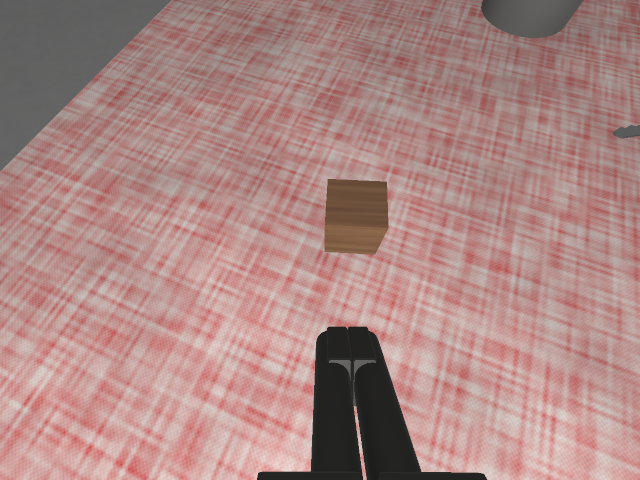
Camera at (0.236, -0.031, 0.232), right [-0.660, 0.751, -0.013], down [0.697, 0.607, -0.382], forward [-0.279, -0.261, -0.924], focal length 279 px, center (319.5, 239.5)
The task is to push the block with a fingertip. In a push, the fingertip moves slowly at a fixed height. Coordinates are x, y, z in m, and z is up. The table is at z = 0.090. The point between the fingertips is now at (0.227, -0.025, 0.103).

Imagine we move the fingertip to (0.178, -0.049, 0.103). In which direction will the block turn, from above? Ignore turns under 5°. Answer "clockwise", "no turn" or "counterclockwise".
counterclockwise

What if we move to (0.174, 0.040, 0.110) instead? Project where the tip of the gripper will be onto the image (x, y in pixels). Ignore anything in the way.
(558, 356)
